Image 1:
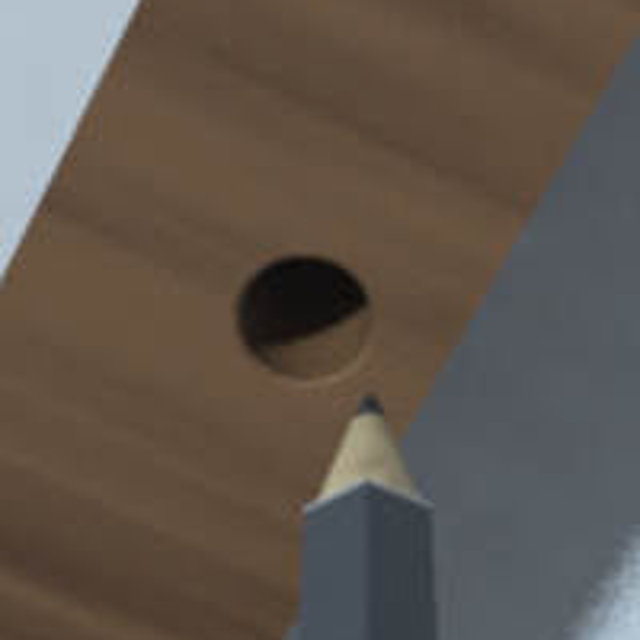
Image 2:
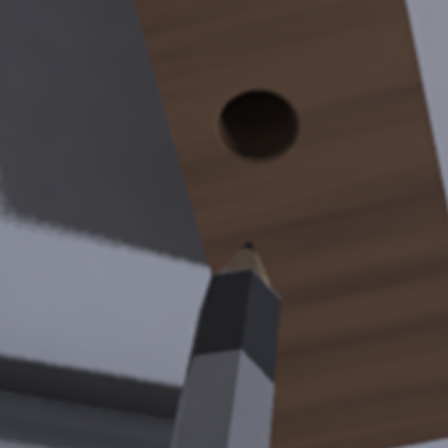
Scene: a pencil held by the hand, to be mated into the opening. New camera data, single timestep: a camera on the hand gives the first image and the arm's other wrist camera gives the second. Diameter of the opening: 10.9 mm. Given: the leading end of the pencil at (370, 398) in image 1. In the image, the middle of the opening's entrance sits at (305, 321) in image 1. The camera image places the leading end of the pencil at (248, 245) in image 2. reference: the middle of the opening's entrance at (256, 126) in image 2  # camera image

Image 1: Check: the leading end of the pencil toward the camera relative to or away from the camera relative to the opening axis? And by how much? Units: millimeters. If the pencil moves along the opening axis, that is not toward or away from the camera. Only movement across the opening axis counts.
toward, 2.8 mm
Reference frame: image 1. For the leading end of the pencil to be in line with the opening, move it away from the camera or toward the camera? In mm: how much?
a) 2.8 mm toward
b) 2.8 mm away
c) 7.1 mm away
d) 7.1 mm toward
b
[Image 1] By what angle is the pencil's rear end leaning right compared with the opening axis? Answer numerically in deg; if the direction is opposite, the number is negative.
1
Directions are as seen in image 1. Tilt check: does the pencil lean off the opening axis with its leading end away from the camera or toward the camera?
toward
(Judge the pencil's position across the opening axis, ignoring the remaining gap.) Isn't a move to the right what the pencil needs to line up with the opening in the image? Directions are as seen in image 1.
No
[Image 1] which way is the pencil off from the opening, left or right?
right
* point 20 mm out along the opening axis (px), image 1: (294, 429)
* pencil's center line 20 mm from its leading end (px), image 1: (369, 592)
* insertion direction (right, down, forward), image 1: [0.01, -0.32, 0.95]
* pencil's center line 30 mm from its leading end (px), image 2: (228, 382)
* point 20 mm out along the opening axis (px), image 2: (269, 208)
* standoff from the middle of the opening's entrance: 20.0 mm
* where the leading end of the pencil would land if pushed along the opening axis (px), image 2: (238, 160)
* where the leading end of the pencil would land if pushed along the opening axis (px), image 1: (372, 294)
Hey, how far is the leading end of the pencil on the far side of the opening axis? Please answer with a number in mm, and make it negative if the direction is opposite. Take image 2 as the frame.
5.0
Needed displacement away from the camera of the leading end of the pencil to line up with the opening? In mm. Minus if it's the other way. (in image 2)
-5.0
